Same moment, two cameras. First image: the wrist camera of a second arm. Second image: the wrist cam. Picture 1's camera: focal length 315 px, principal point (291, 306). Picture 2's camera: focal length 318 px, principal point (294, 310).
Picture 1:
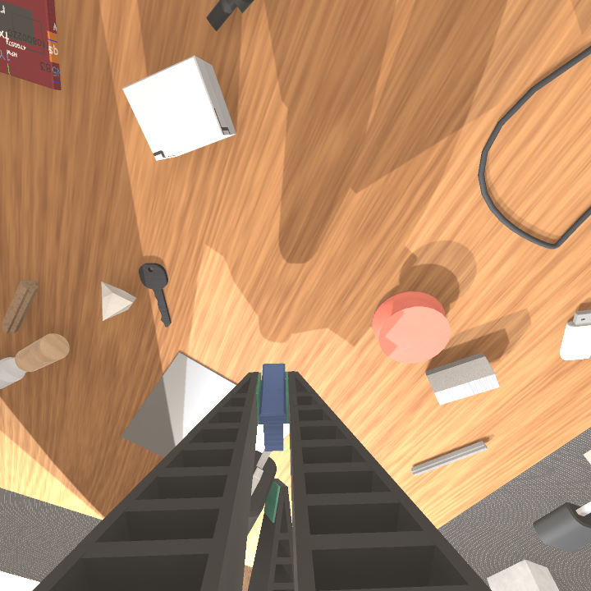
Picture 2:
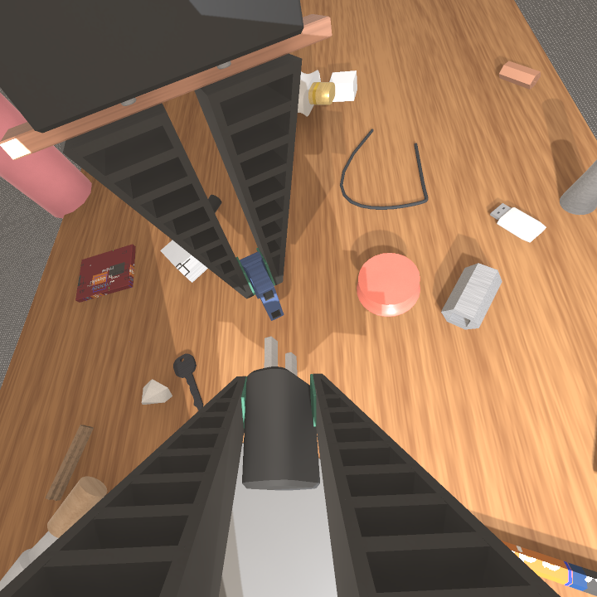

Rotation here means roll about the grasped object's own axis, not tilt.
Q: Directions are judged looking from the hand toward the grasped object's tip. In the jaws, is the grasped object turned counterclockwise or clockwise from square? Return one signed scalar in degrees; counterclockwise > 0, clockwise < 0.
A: 26
